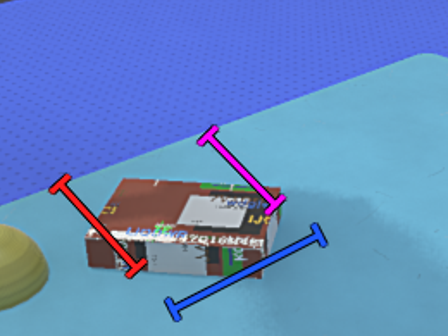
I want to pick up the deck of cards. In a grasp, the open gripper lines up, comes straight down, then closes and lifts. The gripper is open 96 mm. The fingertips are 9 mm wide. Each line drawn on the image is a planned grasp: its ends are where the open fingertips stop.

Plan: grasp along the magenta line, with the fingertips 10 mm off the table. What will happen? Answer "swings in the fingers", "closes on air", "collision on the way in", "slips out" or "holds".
collision on the way in
